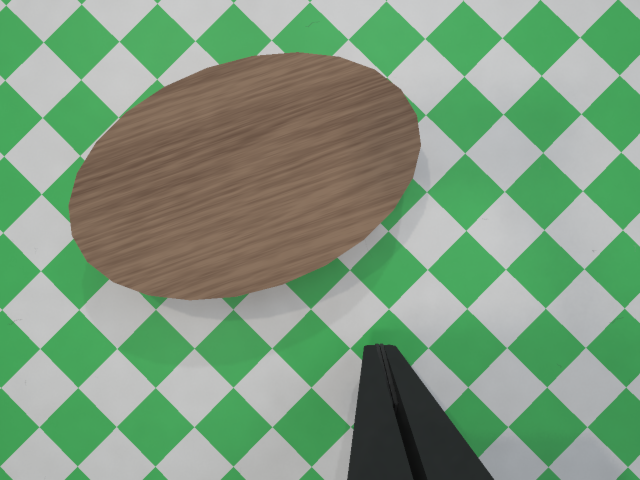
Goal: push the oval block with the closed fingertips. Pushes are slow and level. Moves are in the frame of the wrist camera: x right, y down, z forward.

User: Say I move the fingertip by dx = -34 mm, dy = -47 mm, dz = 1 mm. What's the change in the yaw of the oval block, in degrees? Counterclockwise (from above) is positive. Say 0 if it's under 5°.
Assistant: 0
